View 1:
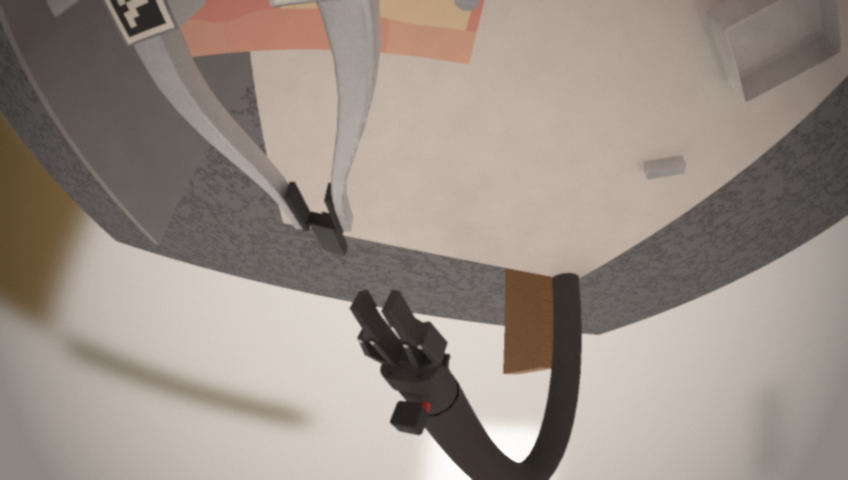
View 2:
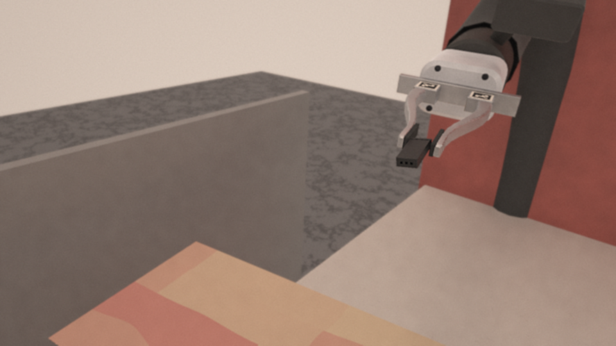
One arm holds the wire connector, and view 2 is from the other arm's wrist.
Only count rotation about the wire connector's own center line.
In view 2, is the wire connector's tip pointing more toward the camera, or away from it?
toward
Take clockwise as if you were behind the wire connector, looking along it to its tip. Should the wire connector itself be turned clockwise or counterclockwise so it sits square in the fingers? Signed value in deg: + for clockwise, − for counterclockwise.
-11.1
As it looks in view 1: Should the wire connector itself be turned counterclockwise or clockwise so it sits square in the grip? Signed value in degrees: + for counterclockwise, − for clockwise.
11.1
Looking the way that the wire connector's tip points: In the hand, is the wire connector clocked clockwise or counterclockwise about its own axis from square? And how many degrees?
clockwise, 11.1°
